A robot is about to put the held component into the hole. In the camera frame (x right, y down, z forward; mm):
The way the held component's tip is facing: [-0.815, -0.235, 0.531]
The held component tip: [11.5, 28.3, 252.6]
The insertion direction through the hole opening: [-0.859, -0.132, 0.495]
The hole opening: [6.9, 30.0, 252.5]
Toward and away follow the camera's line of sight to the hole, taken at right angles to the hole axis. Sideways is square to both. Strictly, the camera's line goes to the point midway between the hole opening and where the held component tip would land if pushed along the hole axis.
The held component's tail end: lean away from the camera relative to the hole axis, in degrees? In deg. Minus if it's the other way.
-1.9

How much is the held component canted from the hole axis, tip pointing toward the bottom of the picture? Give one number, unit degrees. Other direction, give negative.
-6.5

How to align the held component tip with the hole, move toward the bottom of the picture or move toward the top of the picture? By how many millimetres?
2.7 mm down

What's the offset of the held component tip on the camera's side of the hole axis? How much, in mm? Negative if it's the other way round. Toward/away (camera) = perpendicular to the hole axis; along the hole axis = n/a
-1.9
